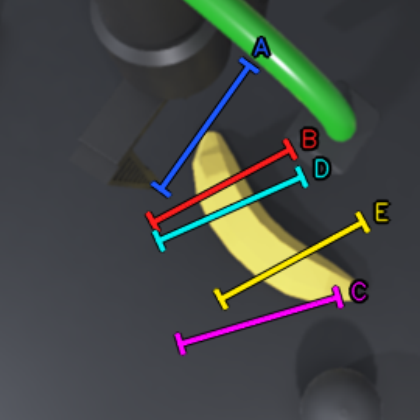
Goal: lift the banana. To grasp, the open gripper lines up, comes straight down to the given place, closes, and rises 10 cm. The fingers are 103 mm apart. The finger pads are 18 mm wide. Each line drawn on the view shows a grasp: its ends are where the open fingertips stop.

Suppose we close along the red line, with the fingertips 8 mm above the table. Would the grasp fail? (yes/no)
no
